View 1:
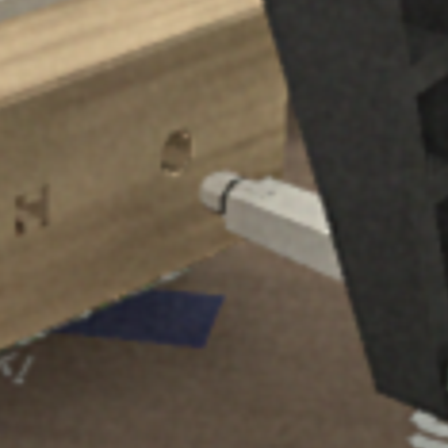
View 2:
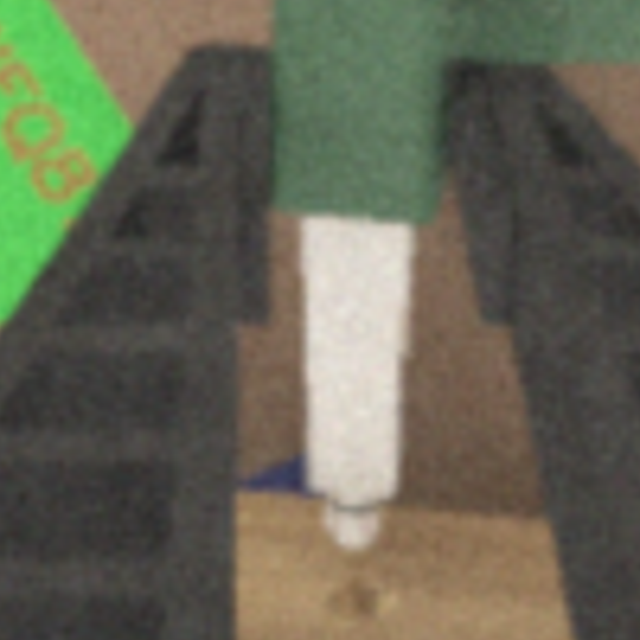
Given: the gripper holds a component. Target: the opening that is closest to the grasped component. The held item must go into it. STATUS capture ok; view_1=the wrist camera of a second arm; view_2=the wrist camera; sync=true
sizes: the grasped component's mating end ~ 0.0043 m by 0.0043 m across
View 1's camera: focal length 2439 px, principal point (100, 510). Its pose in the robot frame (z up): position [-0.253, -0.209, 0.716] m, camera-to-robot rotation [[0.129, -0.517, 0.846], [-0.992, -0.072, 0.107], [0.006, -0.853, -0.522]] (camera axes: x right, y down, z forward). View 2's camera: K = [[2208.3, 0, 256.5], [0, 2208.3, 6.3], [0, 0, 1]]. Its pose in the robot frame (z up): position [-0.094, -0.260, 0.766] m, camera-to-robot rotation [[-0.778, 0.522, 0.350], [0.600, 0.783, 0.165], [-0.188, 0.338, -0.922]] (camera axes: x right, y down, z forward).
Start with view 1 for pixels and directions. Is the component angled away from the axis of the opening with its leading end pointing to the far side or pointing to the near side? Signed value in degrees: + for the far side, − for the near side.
0
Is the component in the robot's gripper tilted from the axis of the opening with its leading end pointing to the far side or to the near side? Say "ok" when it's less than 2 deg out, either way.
ok
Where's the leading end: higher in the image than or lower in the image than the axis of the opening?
lower
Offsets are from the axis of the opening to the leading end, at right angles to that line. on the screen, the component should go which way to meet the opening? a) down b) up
b
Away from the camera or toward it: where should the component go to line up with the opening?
Toward it
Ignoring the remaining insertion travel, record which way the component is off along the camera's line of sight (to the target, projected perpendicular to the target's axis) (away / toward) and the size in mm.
Away, 2.7 mm
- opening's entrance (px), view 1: (177, 152)
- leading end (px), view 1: (210, 188)
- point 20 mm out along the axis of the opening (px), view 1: (320, 208)
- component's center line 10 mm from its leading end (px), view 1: (281, 216)
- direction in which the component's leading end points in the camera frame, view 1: [-0.71, -0.37, 0.60]
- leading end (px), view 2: (354, 534)
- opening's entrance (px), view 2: (361, 598)
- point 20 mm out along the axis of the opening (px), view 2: (365, 385)
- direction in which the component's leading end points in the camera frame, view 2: [0.00, 0.94, 0.34]
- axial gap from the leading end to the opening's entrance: 3.9 mm
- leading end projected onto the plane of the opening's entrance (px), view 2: (353, 574)
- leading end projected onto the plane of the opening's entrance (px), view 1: (184, 178)
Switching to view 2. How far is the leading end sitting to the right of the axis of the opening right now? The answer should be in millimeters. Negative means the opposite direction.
-0.7
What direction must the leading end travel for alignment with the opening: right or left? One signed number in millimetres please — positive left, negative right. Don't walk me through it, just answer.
-0.7
